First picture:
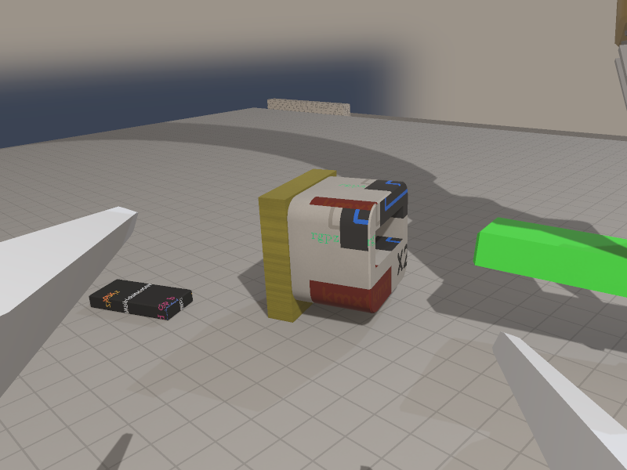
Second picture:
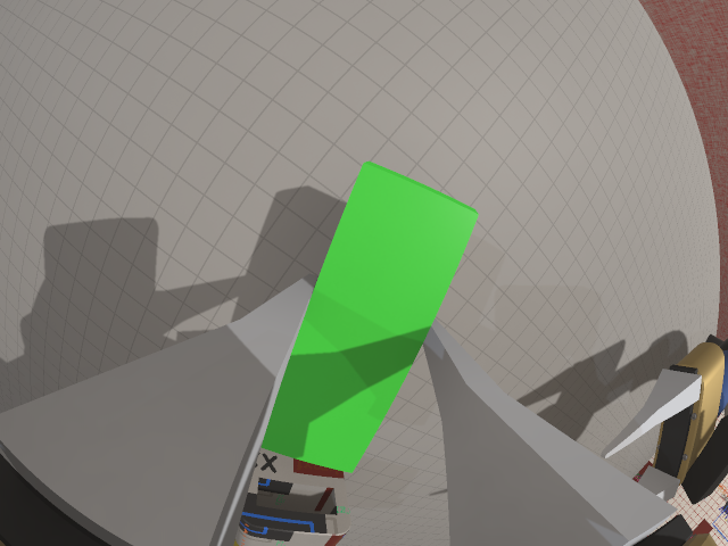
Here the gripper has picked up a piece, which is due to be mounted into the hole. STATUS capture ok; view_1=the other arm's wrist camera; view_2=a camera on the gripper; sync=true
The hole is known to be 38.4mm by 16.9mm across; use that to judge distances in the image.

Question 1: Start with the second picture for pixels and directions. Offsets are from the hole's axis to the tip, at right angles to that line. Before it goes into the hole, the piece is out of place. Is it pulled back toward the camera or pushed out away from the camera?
Pulled back
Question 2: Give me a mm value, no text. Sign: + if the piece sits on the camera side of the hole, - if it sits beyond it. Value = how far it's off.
2.8
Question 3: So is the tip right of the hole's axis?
no
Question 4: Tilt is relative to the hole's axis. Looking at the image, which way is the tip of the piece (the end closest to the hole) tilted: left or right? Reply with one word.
left
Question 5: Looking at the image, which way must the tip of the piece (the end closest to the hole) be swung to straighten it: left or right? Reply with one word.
right
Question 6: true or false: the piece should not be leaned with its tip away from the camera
false
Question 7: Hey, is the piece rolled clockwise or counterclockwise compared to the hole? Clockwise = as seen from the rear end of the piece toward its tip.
clockwise
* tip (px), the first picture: (484, 239)
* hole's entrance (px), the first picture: (390, 235)
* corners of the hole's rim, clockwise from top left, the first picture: (375, 231), (403, 205), (403, 238), (375, 268)
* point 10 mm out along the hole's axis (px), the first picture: (411, 237)
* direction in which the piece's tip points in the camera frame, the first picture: [-0.87, -0.19, 0.45]
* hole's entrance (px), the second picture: (297, 497)
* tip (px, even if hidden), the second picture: (307, 451)
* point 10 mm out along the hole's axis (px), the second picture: (301, 487)
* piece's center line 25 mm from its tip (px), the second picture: (327, 406)
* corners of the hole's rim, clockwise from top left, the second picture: (258, 477), (334, 488), (337, 515), (256, 505)
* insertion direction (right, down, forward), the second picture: [-0.33, 0.91, 0.23]
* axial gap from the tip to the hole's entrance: 40.4 mm
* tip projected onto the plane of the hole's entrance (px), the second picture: (288, 498)
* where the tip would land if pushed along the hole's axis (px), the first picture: (393, 229)
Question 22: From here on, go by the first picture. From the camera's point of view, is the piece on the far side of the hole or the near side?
The far side
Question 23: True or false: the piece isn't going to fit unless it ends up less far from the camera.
True
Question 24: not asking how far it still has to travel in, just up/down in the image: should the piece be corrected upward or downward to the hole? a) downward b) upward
a
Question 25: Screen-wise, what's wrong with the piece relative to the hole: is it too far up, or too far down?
It's too far up on the screen.
